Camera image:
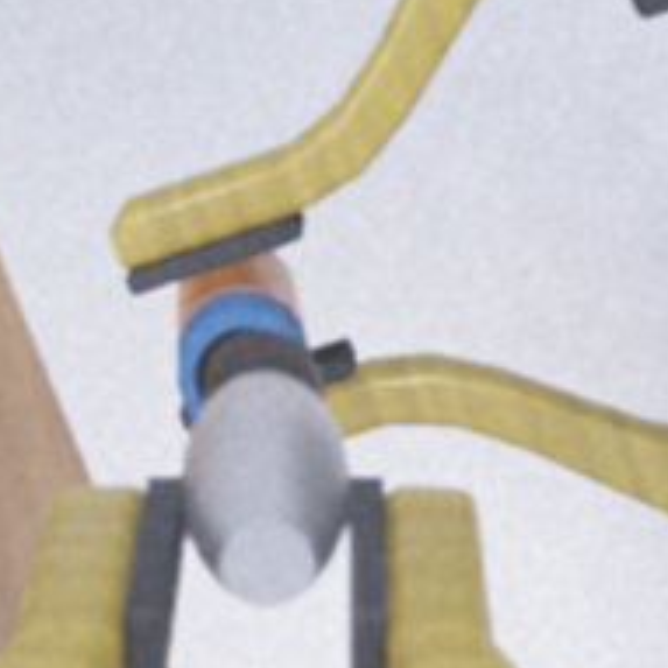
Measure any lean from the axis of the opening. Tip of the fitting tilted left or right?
Right
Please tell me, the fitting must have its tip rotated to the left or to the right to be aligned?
To the left.
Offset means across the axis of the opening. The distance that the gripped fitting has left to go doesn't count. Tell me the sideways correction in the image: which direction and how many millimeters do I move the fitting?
Left, 1.3 mm
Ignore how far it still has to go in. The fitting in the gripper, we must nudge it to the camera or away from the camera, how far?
Away from the camera, 8.0 mm.
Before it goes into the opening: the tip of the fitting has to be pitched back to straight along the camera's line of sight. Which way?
Away from the lens
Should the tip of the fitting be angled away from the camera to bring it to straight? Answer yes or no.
yes
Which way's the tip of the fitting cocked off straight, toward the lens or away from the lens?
Toward
